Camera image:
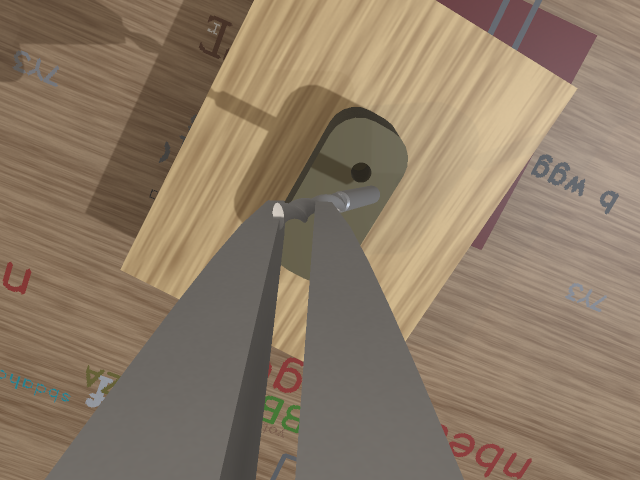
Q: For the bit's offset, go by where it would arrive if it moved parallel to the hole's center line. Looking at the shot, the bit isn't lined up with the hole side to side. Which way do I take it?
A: Left
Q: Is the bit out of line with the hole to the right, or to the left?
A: right
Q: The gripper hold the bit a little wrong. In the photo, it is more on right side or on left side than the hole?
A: Right side
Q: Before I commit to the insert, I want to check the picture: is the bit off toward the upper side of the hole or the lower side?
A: It's off toward the lower side in the picture.
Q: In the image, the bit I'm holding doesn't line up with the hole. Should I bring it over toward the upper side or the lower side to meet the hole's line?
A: upper
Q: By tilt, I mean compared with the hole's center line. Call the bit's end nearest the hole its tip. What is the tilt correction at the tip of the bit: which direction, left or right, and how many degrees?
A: Left, 19°
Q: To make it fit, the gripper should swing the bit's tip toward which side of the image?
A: Left
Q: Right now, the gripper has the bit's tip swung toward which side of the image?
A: Right
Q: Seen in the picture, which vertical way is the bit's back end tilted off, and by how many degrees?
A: Up, 11°
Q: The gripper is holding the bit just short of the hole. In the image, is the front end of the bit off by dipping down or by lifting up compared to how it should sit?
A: down
